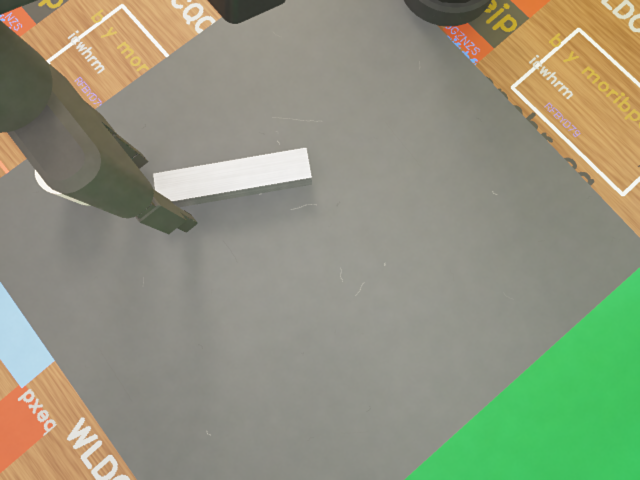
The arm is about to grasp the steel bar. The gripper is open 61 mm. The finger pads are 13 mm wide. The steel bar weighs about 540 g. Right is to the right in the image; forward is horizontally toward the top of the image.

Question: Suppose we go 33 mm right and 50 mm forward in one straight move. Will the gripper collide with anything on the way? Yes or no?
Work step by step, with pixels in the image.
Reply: Path of the gripper's tip: [163, 192] to [204, 137]
Height above the table: 7 mm to 7 mm
After 15 mm, a finger hits the steel bar at [196, 196].
Answer: Yes
